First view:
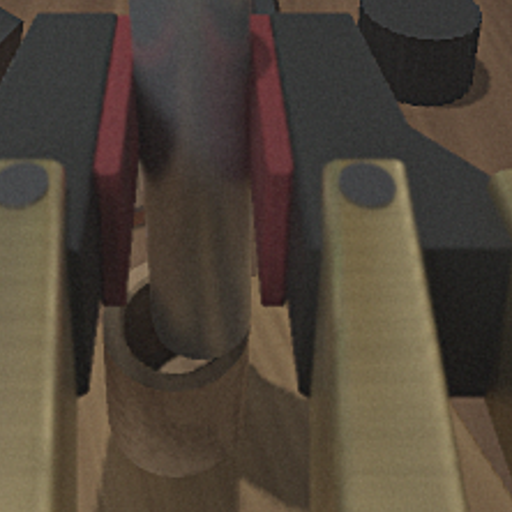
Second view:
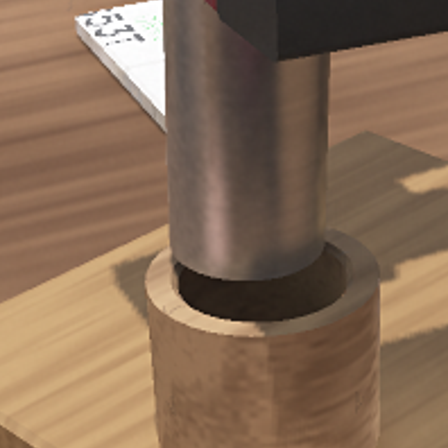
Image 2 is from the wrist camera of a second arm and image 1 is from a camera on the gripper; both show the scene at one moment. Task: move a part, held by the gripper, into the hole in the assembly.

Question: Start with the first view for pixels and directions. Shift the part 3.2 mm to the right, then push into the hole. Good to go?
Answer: Not yet. That move goes the wrong way. Move the part 3.2 mm to the left. Then push it straight in.
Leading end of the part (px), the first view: [201, 310]
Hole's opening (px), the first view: [176, 318]
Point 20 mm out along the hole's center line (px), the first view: [175, 197]
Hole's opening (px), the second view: [262, 274]
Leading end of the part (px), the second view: [246, 240]
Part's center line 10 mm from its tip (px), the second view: [246, 129]
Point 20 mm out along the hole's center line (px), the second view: [253, 40]
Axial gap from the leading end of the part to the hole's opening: 1.5 mm
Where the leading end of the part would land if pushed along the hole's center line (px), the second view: [247, 256]
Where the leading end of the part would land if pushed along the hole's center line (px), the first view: [201, 319]
